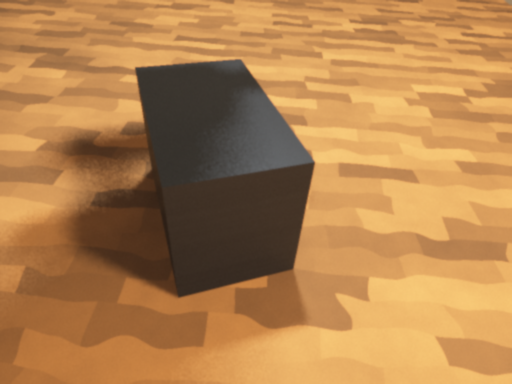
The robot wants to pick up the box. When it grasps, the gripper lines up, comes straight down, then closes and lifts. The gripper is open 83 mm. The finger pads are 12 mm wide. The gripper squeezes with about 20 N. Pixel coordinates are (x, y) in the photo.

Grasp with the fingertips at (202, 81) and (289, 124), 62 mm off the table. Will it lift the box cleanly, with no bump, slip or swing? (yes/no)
no
